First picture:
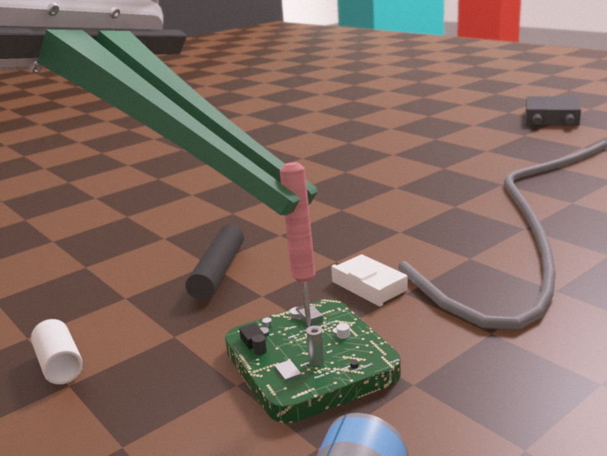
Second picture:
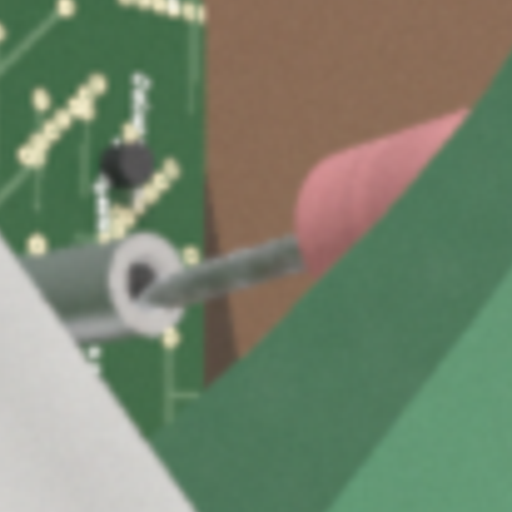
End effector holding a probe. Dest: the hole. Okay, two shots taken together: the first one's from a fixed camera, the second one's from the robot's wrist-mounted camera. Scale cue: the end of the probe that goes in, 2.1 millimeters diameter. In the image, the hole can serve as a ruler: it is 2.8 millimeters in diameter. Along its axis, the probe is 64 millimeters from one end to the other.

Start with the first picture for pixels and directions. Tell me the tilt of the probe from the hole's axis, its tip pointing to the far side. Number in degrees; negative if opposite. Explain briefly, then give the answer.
Tip at (309, 327)
50 mm back along its center line: (295, 202)
If it were straight, that would be at (299, 208)
The difference has a component of 8.4 px to the far side
At about 1.05 px/mm, that's 8.4 / 1.05 = 8.0 mm
Its back end leans asin(8.0 / 50) = 9° that way, so its tip points to the near side
Final answer: -9
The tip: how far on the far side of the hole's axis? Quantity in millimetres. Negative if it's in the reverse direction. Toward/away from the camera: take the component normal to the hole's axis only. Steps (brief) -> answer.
The first picture: tip at (309, 327), hole at (314, 330)
The second picture: tip at (138, 301), hole at (148, 284)
Let g be the gap along the axis, d the offset away from the first picture's camera, and s the offset to the right in the first picture
s ≈ -1.9 mm
In the first picture it looks 1.2 mm out along the axis: 0.84 g + 0.54 d = 1.2
In the second picture it looks -0.8 mm out along the axis: 0.69 g - 0.57 d + 0.44 s = -0.8
Solving: g = 0.8 mm, d = 0.9 mm
Final answer: 0.9
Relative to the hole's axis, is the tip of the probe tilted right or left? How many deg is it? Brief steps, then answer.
Tip at (309, 327)
50 mm back along its center line: (295, 202)
If it were straight, that would be at (299, 208)
The difference has a component of 3.3 px left
At about 2.75 px/mm, that's 3.3 / 2.75 = 1.2 mm
Its back end leans asin(1.2 / 50) = 1° that way, so its tip points right
Final answer: 1° right
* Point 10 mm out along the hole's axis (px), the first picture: (312, 308)
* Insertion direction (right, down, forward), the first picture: [0.07, 0.91, 0.42]
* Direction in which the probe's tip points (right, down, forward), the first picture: [0.10, 0.96, 0.27]
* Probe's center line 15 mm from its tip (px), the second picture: (289, 255)
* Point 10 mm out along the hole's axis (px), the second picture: (266, 263)
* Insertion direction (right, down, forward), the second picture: [-0.83, 0.15, 0.54]
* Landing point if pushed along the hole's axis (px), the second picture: (128, 303)
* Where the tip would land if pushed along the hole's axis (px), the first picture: (309, 329)
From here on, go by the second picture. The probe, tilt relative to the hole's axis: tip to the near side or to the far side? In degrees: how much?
8° to the far side
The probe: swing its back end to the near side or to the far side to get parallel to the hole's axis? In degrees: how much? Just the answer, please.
8° to the far side
